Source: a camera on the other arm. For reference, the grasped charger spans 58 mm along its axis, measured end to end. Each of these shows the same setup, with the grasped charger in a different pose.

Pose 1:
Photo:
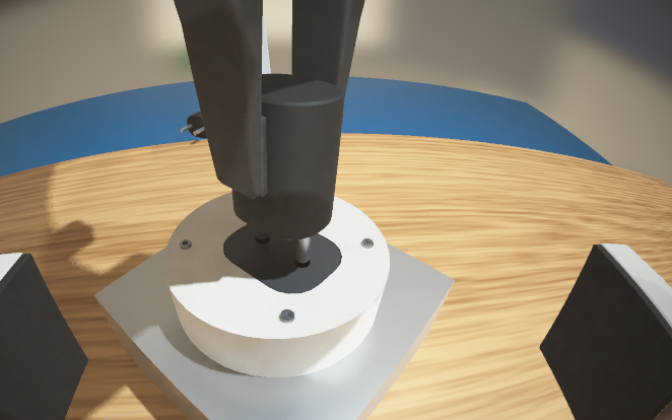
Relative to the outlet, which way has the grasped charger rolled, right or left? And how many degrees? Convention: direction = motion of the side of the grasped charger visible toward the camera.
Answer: 0.0°
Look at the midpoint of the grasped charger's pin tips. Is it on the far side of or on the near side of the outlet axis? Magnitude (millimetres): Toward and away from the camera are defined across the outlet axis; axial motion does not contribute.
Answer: 0 mm
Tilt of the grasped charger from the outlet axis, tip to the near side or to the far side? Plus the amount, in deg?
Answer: 0.0°

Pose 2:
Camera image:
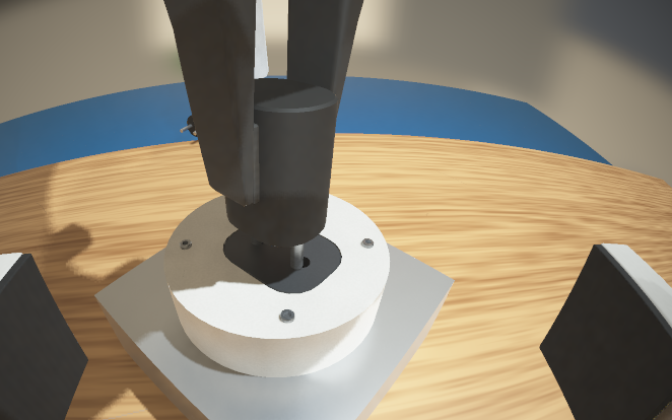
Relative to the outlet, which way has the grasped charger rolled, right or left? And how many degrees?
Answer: 0.0°
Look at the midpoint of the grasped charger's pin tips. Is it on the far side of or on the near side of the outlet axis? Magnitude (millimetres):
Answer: 2 mm to the near side
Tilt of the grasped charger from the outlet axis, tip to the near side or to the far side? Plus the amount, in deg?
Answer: 0.0°

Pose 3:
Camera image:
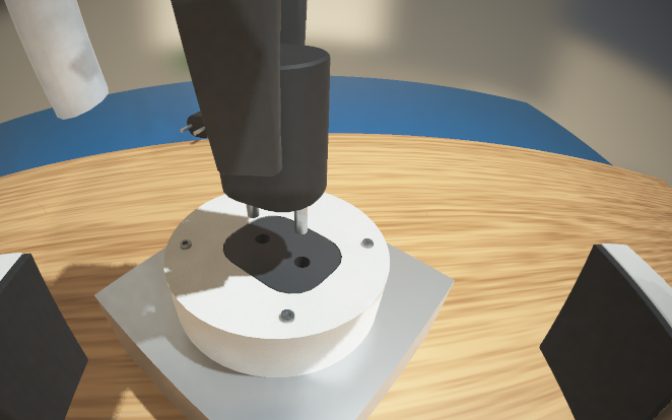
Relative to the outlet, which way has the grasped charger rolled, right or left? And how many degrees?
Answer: 11.5° right
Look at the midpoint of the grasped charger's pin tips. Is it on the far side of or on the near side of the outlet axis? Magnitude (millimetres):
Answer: 2 mm to the far side
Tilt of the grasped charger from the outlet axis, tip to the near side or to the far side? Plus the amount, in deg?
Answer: 3.3° to the far side

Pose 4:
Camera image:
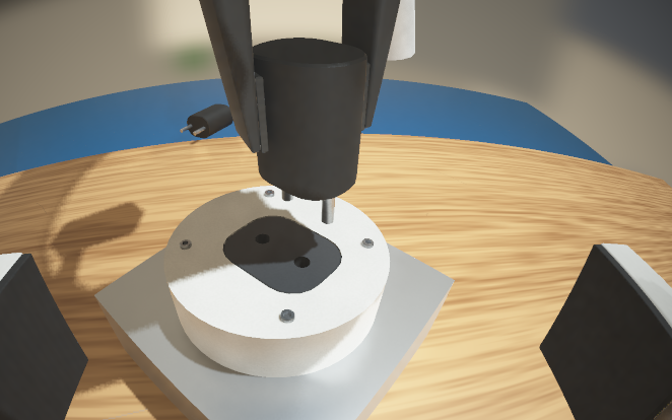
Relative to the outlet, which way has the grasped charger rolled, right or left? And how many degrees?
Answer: 2.6° left
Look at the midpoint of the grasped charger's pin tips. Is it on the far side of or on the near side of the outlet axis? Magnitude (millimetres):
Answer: 10 mm to the far side
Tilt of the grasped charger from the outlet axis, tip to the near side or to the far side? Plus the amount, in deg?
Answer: 5.2° to the far side

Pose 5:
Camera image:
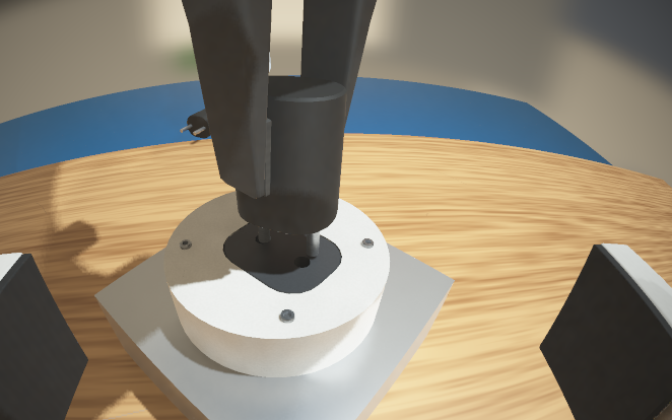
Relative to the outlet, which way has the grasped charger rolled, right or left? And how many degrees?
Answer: 16.5° right
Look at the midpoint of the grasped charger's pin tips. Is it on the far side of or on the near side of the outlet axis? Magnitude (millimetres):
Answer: 1 mm to the far side
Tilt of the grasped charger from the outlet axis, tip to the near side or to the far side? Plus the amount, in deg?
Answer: 1.6° to the near side

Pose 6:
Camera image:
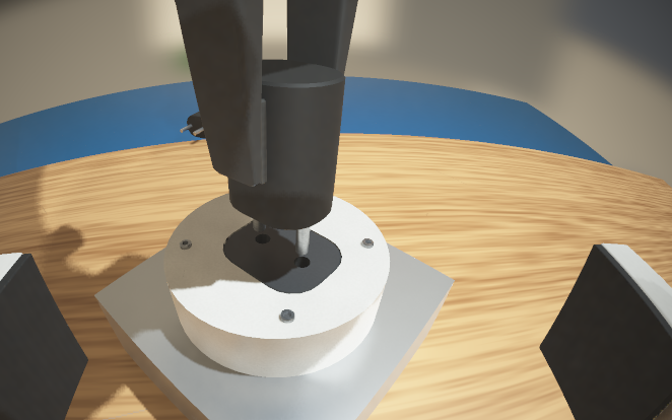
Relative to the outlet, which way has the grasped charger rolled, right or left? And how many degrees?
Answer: 1.7° right
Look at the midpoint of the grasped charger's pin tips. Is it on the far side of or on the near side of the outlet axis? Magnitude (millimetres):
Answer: 2 mm to the near side
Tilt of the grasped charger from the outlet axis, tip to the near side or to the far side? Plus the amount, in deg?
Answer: 0.0°

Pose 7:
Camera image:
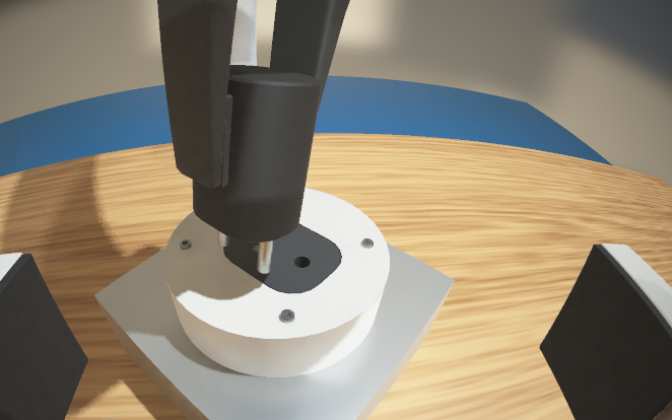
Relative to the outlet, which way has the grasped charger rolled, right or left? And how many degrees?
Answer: 0.0°
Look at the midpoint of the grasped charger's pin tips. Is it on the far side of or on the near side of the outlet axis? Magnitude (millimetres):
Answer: 10 mm to the near side
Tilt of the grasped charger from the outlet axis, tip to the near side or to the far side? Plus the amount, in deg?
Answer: 5.9° to the near side

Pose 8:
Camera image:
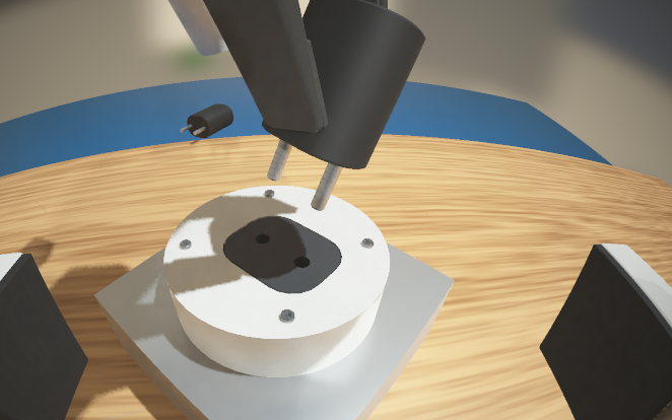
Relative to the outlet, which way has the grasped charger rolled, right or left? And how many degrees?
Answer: 3.4° left
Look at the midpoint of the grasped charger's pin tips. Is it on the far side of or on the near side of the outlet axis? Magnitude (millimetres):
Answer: 4 mm to the near side
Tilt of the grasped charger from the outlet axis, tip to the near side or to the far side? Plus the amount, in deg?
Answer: 11.5° to the near side
